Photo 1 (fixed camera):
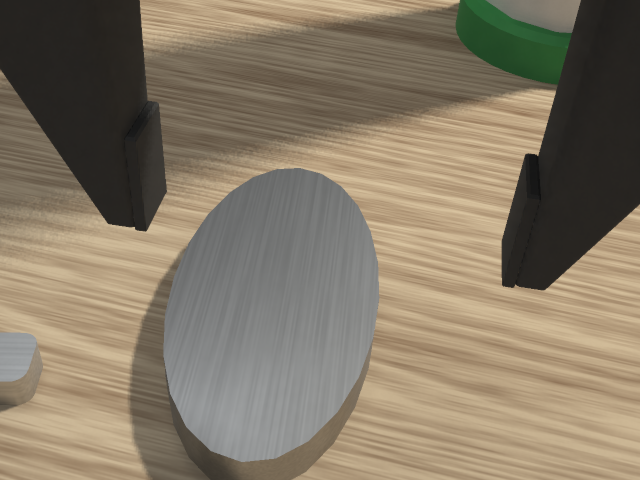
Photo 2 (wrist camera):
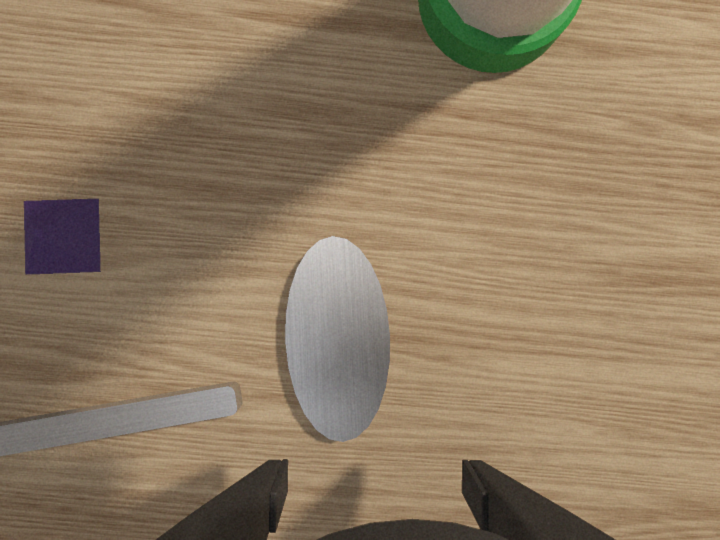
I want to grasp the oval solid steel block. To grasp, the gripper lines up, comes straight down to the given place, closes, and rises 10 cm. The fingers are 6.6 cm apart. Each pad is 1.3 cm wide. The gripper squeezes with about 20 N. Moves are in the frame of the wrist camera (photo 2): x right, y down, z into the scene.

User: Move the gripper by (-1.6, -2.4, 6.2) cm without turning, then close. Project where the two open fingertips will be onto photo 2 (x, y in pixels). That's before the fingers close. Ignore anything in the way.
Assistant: (281, 366) and (400, 367)

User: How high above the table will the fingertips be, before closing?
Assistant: 0.8 cm

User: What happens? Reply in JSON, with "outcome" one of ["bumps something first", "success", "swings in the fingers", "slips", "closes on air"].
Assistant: {"outcome": "success"}
